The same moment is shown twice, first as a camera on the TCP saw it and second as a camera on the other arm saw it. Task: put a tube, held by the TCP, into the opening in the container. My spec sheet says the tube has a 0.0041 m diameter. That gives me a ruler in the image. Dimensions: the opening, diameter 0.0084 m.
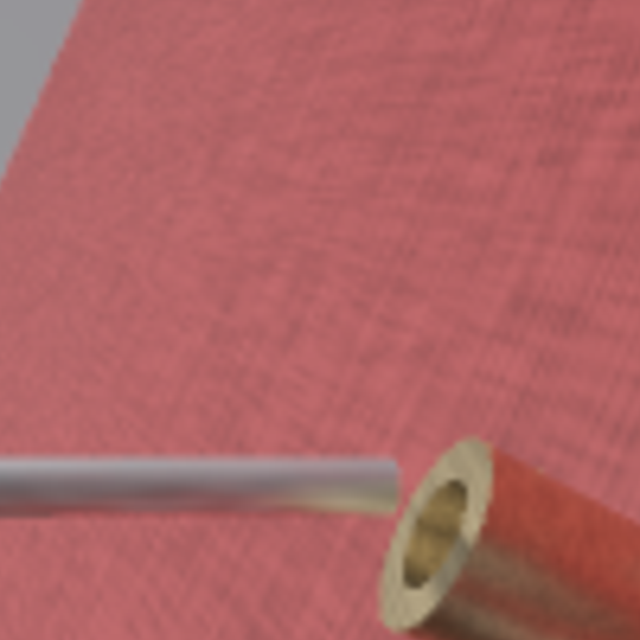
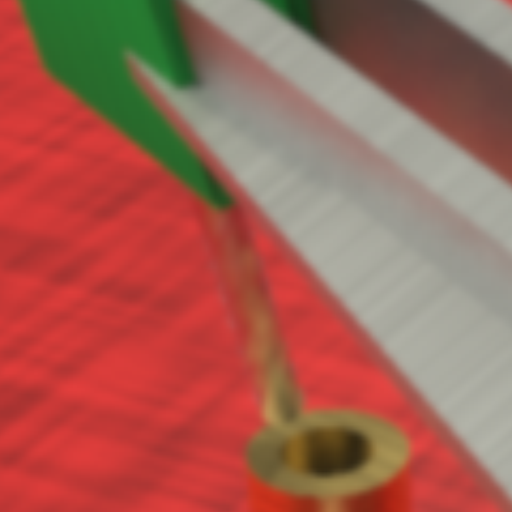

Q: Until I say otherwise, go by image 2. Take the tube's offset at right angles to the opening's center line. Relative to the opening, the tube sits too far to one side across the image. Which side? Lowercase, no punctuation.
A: left

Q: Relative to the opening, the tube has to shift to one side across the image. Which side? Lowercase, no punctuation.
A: right

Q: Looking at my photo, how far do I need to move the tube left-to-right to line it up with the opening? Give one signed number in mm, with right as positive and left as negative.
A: +3.8 mm

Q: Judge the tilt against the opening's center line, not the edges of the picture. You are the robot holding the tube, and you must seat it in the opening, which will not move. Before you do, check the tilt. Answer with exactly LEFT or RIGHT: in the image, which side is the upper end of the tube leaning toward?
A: LEFT

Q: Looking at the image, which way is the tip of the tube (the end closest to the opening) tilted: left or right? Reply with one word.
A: right

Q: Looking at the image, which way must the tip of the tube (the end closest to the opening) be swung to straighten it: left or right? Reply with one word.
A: left

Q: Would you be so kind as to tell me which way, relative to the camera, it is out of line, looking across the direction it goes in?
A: Away from the camera

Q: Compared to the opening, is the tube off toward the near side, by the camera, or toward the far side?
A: Toward the far side, 4.1 mm.

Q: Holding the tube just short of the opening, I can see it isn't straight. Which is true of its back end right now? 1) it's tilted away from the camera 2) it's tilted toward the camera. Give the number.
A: 2

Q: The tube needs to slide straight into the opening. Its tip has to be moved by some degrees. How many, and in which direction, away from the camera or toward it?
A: 23 degrees, toward the camera.

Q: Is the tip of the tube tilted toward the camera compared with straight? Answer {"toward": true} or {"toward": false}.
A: {"toward": false}
